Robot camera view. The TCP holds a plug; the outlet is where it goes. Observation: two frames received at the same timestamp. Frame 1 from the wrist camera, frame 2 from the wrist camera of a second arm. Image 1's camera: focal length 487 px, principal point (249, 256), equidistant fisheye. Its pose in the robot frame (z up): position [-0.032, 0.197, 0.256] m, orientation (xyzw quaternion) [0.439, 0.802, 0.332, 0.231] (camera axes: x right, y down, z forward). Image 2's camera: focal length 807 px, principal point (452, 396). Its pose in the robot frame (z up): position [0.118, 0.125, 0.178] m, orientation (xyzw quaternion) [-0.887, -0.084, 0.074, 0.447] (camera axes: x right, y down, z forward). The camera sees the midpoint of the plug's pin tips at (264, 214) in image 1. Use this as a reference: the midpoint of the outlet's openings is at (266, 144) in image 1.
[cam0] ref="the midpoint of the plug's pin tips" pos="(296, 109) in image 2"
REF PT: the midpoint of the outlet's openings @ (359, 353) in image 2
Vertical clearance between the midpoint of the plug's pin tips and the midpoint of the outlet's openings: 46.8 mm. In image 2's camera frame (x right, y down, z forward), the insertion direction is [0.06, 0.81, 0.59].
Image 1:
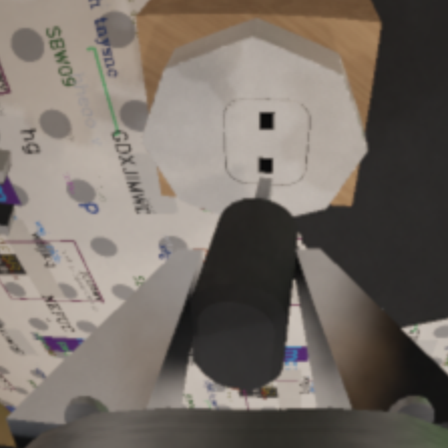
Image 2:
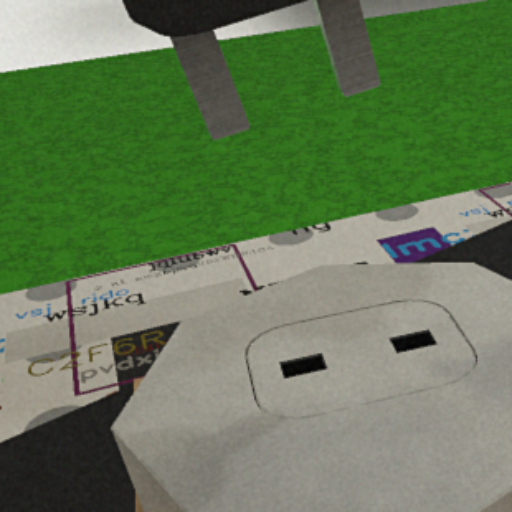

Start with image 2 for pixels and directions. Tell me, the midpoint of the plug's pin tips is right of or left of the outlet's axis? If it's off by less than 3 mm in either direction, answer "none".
left

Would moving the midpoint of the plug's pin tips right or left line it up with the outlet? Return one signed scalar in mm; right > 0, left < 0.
4

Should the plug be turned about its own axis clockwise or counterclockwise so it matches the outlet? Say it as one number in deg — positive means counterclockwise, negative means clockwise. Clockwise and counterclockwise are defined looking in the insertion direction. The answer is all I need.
0.0

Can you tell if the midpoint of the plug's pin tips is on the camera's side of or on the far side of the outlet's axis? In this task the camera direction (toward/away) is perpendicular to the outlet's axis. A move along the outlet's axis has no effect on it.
far side

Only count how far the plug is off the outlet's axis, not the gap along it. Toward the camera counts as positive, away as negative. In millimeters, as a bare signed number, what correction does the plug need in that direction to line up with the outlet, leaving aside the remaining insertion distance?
1

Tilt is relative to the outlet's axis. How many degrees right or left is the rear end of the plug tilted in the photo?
8.9° left.

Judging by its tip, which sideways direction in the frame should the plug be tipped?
Left

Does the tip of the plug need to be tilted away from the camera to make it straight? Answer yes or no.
no

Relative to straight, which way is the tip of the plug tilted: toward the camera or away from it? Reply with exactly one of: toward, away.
away
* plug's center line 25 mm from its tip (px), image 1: (254, 262)
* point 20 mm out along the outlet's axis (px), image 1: (263, 174)
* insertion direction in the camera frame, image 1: [0.08, -0.73, 0.67]
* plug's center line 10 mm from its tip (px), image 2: (275, 47)
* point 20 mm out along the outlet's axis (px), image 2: (345, 260)
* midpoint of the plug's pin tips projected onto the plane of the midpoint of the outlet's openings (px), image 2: (337, 352)
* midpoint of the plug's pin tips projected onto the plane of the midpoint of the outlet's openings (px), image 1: (271, 136)

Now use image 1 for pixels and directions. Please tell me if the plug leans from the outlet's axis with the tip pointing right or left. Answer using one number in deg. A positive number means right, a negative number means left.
4.1

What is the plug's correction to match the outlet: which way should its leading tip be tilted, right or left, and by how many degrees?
Left, 4.1 degrees

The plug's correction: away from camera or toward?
Away from the camera.

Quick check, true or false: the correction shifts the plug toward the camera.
False

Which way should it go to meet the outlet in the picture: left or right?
Left
